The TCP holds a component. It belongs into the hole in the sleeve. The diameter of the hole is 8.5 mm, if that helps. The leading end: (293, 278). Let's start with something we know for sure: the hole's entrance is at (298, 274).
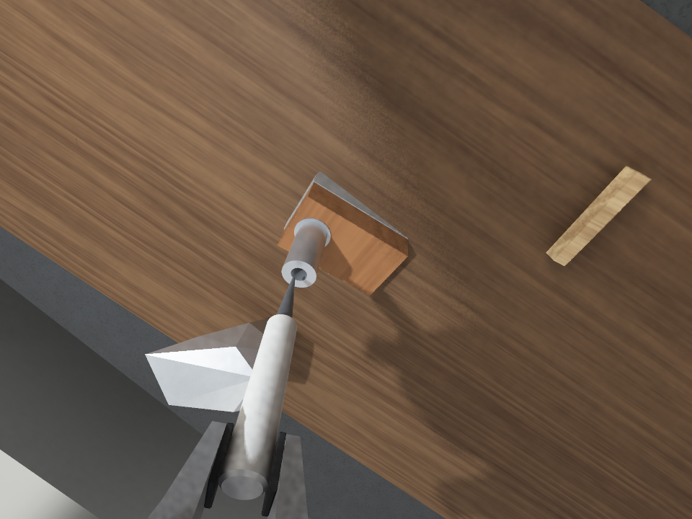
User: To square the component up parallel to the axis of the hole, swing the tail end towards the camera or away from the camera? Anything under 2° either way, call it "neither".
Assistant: away
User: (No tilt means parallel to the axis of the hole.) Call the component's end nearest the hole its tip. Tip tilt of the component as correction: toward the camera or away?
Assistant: As correction, the tip should be tilted 11° toward the camera.
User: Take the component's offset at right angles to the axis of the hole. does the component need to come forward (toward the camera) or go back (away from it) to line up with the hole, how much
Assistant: back, 1.4 mm
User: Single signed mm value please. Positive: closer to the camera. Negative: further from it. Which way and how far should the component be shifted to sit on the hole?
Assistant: -1.4
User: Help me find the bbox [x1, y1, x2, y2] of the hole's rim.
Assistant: [290, 267, 307, 280]
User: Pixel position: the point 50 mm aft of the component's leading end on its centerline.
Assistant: (276, 349)
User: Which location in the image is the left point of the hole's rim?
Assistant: (291, 271)
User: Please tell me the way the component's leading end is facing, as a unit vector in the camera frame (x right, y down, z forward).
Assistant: [-0.01, -0.47, 0.88]
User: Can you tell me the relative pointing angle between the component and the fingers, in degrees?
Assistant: 0°
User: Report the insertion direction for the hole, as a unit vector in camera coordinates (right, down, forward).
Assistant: [0.11, -0.60, 0.79]
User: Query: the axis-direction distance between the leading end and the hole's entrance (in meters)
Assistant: 0.0058 m
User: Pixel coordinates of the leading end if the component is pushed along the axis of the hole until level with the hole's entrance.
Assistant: (296, 271)
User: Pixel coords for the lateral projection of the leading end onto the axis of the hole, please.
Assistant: (296, 281)
